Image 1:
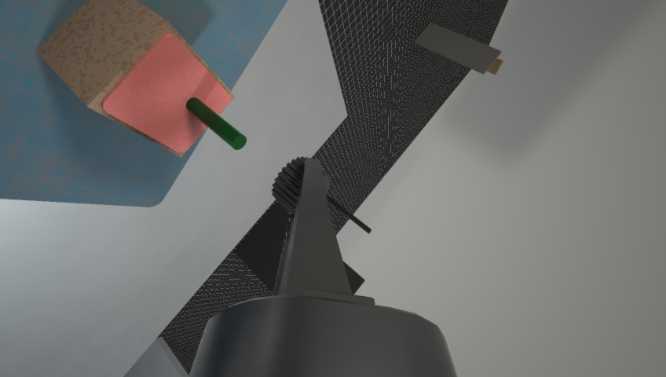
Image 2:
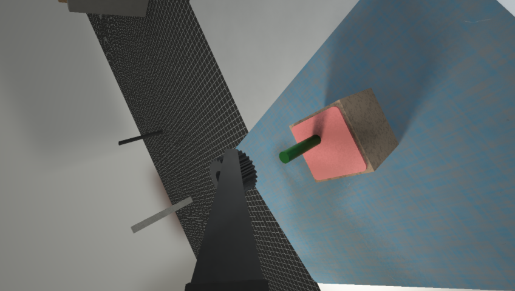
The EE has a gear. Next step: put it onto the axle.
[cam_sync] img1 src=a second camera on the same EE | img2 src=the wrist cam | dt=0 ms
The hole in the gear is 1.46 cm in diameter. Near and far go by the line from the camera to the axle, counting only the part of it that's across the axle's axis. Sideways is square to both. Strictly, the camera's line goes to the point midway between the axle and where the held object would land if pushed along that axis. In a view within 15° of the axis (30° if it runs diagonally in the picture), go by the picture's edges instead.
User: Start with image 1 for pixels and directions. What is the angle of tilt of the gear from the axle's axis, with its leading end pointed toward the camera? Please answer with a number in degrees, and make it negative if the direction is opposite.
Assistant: 0
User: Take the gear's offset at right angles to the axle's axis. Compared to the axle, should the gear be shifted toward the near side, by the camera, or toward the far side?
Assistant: Toward the near side, 7.6 mm.
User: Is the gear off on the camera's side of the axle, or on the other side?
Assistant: the other side
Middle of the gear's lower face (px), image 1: (291, 178)
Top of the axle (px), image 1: (239, 142)
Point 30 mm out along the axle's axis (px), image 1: (268, 166)
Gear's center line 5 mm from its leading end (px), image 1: (296, 182)
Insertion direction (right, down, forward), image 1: [-0.74, -0.57, 0.35]
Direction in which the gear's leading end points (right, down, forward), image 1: [-0.74, -0.57, 0.35]
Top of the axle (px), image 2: (284, 157)
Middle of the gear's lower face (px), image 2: (242, 169)
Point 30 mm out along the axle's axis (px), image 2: (261, 170)
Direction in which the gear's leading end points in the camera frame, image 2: [0.71, -0.32, 0.63]
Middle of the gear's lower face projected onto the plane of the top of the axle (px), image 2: (278, 151)
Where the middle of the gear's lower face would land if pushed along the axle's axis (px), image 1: (248, 143)
